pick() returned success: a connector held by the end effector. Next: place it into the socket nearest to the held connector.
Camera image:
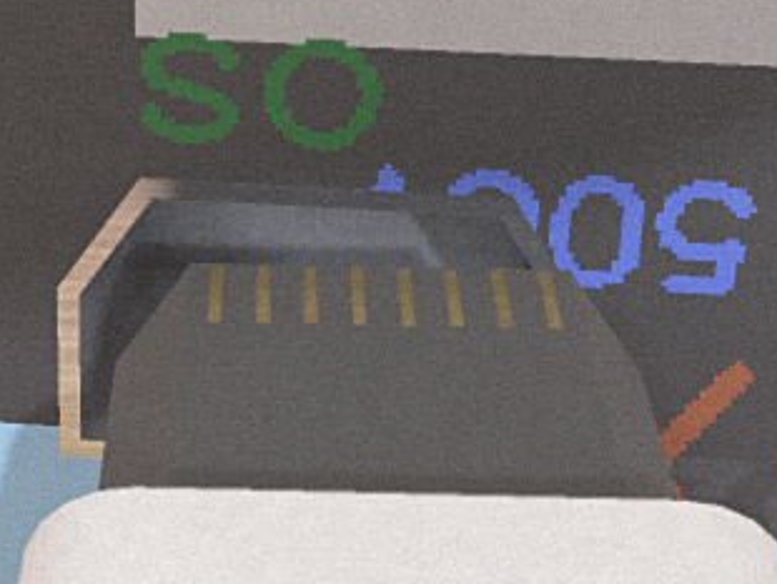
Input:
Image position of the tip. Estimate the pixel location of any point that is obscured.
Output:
x=375, y=389
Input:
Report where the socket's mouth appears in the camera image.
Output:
x=319, y=334
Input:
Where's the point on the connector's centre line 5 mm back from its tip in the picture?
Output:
x=381, y=473
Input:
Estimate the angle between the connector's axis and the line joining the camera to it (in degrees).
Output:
41
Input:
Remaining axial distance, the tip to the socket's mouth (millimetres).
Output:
6.9 mm
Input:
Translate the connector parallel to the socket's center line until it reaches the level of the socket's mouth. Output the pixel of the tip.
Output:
x=372, y=295
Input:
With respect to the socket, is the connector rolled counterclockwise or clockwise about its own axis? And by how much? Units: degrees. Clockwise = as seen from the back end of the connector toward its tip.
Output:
1° counterclockwise
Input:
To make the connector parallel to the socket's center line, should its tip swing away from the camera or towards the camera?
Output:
Away
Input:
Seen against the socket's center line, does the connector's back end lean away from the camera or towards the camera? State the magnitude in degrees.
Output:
3° away
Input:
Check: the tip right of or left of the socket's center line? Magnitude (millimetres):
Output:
2.5 mm right
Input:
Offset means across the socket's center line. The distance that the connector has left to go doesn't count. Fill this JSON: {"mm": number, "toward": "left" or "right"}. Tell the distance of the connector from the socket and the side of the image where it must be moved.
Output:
{"mm": 2.5, "toward": "left"}
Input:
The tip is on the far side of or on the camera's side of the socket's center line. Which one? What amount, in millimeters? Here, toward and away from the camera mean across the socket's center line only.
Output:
2.2 mm to the camera's side
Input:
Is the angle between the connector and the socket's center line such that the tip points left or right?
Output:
Left
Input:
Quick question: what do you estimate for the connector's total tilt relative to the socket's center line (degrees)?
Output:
4
